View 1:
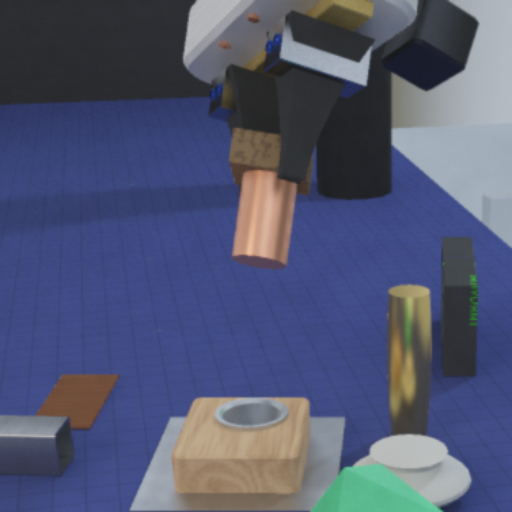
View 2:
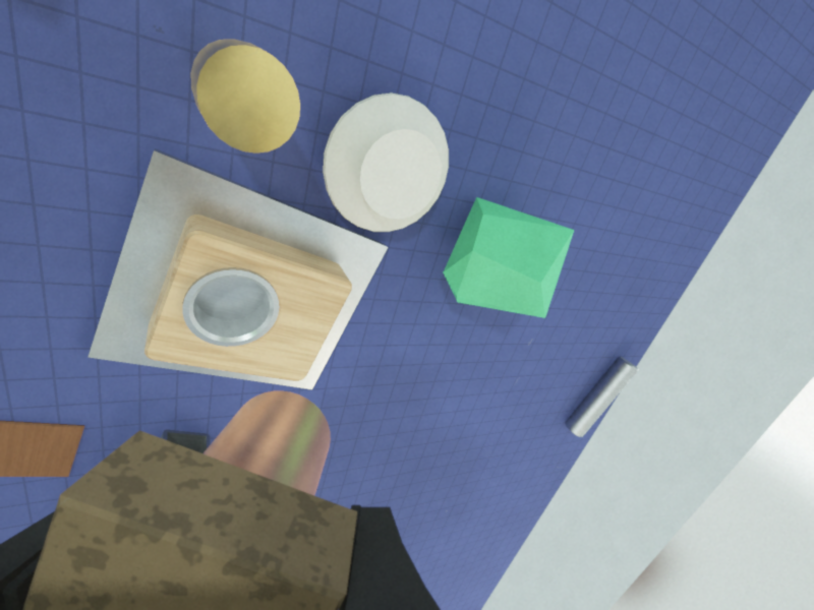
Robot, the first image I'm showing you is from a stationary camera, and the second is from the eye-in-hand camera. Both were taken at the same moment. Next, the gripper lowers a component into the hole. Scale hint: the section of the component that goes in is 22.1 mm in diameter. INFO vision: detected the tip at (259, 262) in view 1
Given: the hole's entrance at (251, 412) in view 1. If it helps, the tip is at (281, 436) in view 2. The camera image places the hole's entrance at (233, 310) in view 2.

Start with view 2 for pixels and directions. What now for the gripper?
Swing the component's rear end 22° right and 22° farther from the camera, pivoting on its tip. Shift the component 6.3 mm left and 5.3 mm farther from the camera. Then push it straight in.
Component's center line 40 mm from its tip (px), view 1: (272, 165)
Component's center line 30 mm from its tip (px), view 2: (227, 537)
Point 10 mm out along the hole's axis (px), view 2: (235, 325)
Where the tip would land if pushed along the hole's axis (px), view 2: (249, 294)
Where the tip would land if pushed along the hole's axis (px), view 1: (268, 415)

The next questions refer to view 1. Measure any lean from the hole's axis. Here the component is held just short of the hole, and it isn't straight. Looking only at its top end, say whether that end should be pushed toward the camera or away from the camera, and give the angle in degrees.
Toward the camera, 29°

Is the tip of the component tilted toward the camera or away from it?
toward
